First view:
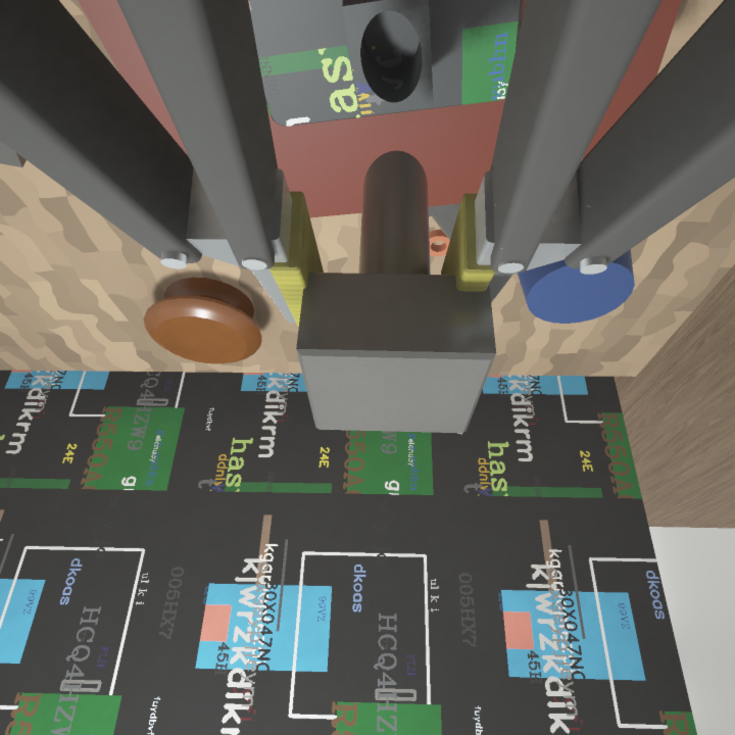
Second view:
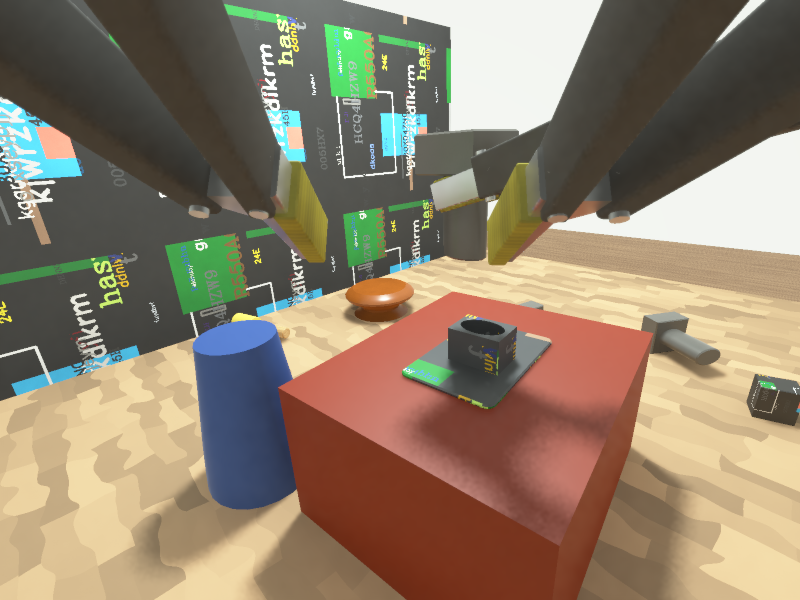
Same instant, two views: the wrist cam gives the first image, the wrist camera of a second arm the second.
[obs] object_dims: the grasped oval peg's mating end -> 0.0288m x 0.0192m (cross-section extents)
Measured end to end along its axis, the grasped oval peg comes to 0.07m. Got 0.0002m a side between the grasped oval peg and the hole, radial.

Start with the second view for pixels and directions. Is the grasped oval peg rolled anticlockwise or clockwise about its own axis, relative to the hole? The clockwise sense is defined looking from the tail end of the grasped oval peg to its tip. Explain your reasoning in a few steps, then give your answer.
Across its tip, its midline runs from (448, 253) to (482, 259)
Matched to the hole, that would run from (446, 253) to (484, 259)
So it's rolled about 8° clockwise
Final answer: Clockwise
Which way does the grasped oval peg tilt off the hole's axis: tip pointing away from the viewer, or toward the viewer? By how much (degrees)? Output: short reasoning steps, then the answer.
If it were straight, the grasped oval peg would be seen about 75° from end-on
It's seen about 75° from end-on
Its tail end leans 75 - 75 = 0°
Final answer: 0 deg
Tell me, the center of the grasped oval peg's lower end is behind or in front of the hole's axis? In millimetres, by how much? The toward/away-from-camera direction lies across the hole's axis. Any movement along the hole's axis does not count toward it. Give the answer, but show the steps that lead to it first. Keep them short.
The second view: tip at (464, 256), hole at (482, 327)
The first view: tip at (395, 189), hole at (391, 60)
Let g be the gap along the axis, d the offset away from the second view's camera, and s the offset to the right in the second view
s ≈ -11.5 mm
In the second view it looks 42.3 mm out along the axis: 0.9 g + 0.43 d + 0.01 s = 42.3
In the first view it looks 1.4 mm across the axis (right is positive): -0.81 d - 0.58 s = 1.4
Solving: g = 44.0 mm, d = 6.5 mm
Final answer: Behind, 6.5 mm
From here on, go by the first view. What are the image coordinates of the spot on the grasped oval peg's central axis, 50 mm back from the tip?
(393, 328)
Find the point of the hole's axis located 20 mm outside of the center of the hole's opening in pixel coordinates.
(391, 98)
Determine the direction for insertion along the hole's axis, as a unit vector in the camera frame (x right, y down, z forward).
[0.02, -0.87, 0.49]
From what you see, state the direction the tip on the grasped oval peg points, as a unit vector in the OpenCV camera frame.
[0.03, -0.87, 0.49]
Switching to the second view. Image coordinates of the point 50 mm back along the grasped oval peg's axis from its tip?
(465, 170)
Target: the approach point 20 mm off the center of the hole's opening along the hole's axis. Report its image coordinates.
(483, 297)
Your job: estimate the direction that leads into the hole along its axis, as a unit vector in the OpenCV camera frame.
[0.05, 0.94, 0.35]
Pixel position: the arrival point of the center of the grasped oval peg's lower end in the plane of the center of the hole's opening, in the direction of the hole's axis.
(463, 322)
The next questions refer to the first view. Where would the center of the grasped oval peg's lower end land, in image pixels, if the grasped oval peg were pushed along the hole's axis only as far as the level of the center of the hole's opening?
(395, 99)
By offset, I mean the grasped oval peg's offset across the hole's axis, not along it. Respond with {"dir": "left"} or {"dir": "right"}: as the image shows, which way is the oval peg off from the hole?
{"dir": "right"}
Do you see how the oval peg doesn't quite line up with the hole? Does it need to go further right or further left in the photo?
It needs to go further left.
